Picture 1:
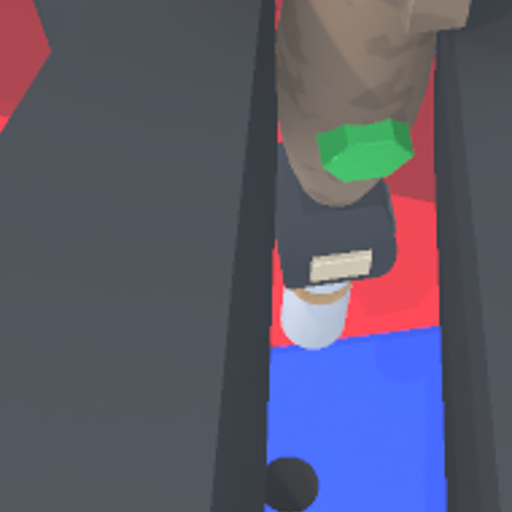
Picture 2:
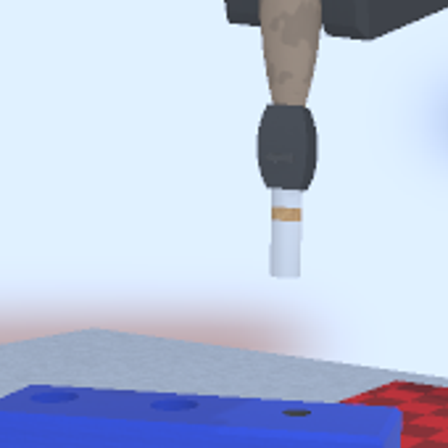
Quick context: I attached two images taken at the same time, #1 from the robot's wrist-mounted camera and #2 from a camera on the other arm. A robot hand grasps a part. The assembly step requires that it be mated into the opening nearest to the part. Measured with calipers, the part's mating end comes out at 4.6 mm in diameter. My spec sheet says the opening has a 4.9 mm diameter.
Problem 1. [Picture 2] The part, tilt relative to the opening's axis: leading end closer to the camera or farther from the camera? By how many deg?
closer, 1.3°
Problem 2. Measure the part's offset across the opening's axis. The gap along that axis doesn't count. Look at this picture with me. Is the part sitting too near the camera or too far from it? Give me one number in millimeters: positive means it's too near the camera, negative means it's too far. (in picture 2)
+4 mm
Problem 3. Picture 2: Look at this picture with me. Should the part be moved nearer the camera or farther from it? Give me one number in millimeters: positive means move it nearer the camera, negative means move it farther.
-4 mm
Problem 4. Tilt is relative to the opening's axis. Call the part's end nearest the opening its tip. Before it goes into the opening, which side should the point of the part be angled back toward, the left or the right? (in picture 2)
It should be angled back toward the right.
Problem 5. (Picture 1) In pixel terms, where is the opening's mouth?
(289, 484)
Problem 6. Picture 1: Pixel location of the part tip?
(312, 320)
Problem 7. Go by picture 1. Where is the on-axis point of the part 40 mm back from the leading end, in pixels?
(353, 55)
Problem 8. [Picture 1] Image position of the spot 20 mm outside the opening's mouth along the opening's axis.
(310, 386)
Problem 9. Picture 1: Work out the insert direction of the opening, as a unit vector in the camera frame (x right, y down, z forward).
[-0.10, 0.52, 0.85]
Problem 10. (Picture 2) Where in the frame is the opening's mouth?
(296, 412)
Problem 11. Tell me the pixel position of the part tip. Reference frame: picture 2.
(285, 276)
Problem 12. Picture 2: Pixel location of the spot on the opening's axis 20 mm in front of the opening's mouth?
(295, 291)
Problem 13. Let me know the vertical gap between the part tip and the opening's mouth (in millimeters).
23 mm
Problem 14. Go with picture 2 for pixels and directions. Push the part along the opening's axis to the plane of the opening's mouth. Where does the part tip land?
(287, 418)
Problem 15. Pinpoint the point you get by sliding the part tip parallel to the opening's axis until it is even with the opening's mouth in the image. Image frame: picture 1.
(288, 436)
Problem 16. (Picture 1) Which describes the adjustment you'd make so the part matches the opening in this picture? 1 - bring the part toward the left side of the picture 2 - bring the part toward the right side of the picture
2
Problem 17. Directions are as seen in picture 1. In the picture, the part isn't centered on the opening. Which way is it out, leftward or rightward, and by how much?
Leftward, 1 mm
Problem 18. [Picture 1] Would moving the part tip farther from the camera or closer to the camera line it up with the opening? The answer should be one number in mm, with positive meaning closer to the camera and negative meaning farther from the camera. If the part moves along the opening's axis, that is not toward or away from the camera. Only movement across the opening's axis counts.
+4
